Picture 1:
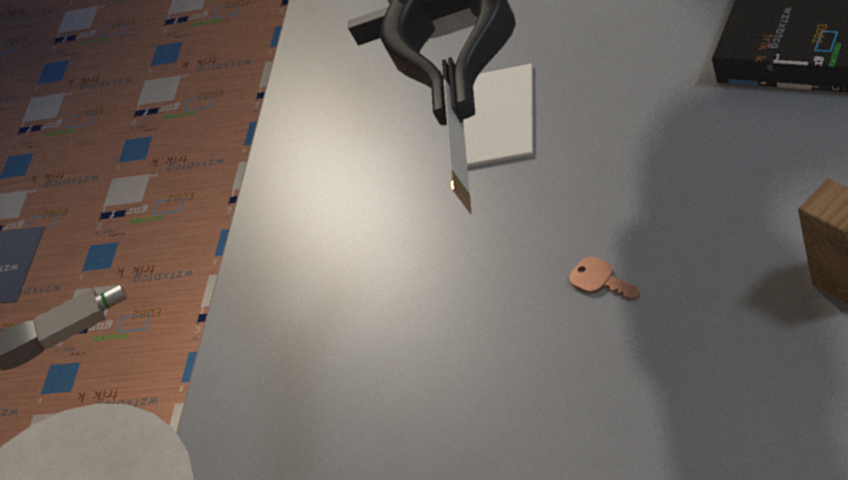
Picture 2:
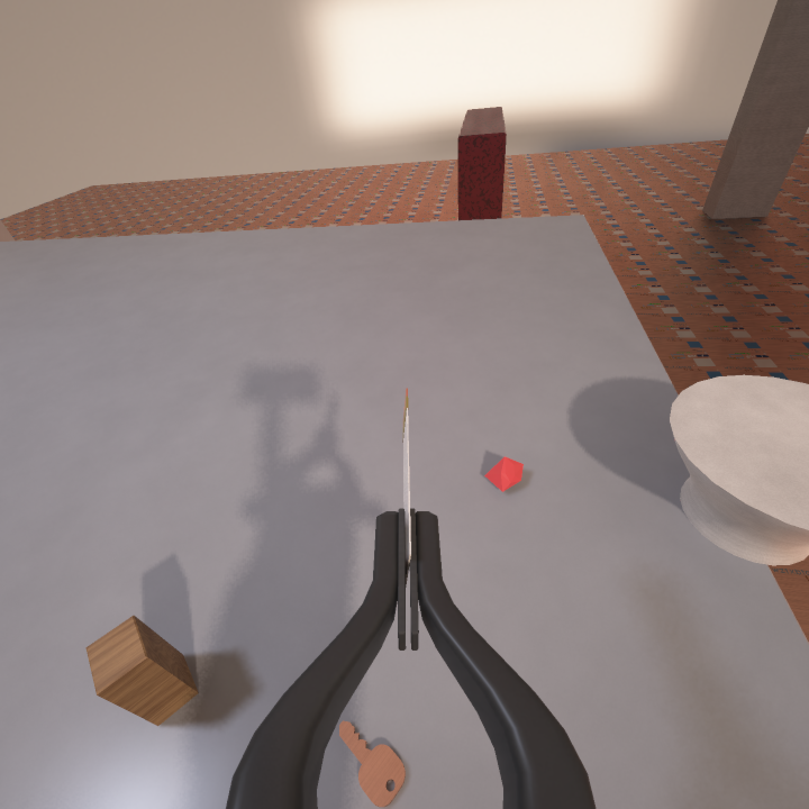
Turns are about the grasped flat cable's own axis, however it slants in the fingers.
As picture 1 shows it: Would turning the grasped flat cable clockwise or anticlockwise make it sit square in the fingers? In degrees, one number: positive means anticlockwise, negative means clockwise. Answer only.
-4.8
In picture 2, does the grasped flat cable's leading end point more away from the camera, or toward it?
away
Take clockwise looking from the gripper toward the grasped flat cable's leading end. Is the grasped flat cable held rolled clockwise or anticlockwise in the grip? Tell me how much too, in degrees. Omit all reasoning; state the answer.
4.8 deg clockwise
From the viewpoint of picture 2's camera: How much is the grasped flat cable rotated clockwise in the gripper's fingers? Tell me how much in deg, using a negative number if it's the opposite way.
4.8
